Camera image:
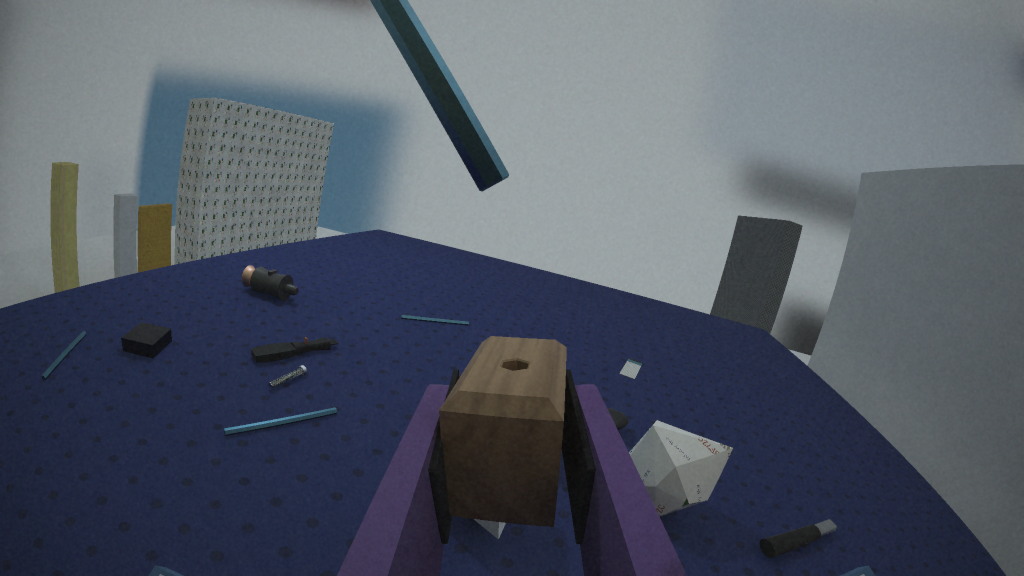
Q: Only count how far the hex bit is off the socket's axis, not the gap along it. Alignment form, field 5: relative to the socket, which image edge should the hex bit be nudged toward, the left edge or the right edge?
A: Right edge
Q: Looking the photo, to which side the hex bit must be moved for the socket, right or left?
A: Right
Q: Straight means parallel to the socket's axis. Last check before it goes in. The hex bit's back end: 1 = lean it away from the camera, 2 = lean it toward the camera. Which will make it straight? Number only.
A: 1
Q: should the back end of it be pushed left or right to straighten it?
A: right
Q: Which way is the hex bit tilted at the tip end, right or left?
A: Right
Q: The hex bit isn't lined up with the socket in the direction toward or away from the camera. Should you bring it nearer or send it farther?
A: Farther
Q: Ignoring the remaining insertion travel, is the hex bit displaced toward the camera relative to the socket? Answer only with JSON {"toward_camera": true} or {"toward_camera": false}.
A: {"toward_camera": true}
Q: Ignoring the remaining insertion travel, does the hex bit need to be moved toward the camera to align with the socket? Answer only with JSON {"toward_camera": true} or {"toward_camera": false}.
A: {"toward_camera": false}
